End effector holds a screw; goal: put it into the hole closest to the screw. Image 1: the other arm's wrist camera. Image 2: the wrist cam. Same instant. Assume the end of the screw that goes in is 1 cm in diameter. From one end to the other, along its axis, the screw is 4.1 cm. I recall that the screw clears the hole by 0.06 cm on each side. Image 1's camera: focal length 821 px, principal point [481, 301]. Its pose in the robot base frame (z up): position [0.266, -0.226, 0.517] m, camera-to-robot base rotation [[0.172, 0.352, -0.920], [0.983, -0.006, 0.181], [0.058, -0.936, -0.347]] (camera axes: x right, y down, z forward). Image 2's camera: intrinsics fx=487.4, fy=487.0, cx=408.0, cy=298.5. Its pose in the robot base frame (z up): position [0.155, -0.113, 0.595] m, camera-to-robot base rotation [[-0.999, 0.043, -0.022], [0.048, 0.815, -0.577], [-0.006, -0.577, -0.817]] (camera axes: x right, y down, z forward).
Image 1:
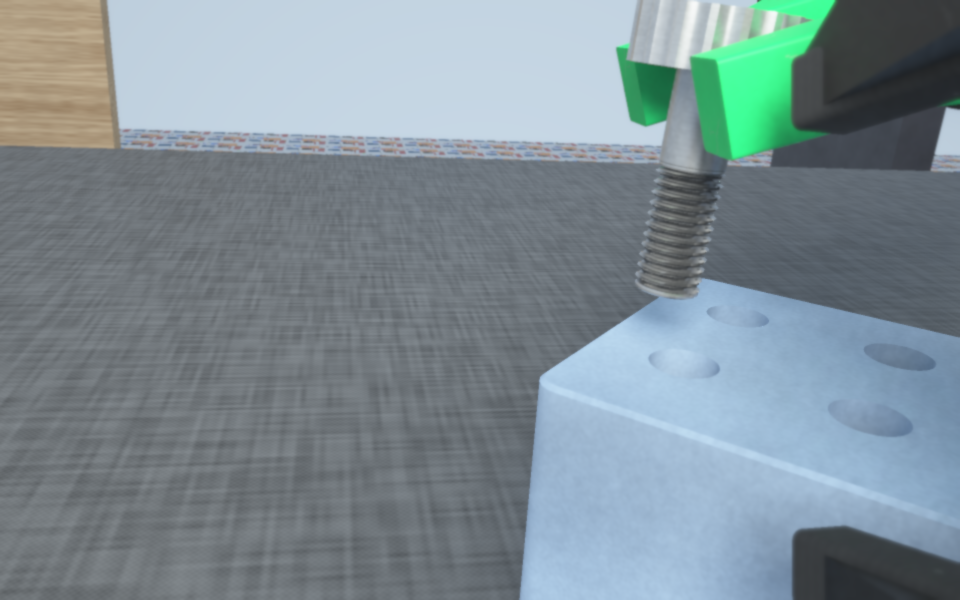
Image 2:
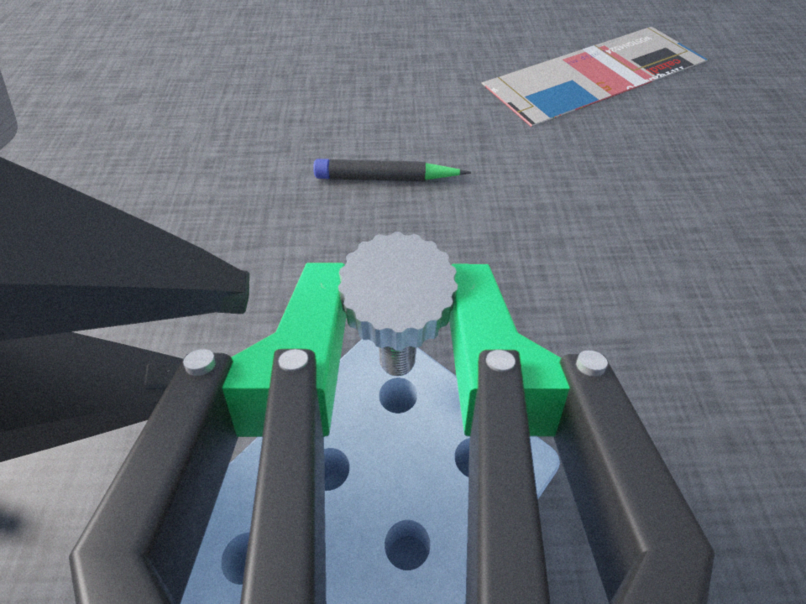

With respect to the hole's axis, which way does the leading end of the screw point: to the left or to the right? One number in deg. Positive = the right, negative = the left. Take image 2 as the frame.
-1
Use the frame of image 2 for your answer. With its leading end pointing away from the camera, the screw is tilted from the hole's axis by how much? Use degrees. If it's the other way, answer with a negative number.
5
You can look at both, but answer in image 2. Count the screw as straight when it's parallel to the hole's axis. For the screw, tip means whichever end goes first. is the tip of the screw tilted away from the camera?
yes
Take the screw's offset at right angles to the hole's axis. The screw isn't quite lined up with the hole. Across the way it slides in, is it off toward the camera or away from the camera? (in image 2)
away
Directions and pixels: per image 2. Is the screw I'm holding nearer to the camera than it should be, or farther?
It's farther than it should be.
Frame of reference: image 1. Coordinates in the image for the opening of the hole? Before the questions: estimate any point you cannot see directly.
[683, 363]
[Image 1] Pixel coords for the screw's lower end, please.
[665, 289]
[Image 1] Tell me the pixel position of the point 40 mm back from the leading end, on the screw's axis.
[723, 14]
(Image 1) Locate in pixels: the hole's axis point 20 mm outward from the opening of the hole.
[703, 241]
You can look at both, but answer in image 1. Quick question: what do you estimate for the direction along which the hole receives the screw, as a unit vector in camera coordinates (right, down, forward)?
[-0.06, 0.94, 0.35]
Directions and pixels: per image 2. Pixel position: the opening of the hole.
[398, 395]
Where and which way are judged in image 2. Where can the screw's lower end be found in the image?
[397, 360]
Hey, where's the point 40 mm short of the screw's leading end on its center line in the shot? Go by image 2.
[398, 280]
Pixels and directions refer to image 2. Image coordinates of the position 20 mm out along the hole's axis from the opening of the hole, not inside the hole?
[396, 362]
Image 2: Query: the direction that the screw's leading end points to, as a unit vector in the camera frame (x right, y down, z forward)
[-0.02, 0.51, 0.86]
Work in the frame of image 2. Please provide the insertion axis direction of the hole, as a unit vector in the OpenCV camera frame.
[0.01, 0.58, 0.82]
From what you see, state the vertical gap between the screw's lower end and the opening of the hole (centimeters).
1.2 cm
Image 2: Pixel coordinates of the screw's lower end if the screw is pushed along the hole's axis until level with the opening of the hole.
[398, 380]
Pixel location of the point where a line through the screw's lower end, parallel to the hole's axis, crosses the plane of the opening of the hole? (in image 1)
[655, 363]
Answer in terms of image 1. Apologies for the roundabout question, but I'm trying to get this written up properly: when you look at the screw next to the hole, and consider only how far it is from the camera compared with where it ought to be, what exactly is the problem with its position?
It's too close to the camera
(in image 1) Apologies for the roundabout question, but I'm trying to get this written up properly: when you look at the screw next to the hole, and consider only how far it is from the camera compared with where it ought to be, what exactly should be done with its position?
Move it farther from the camera
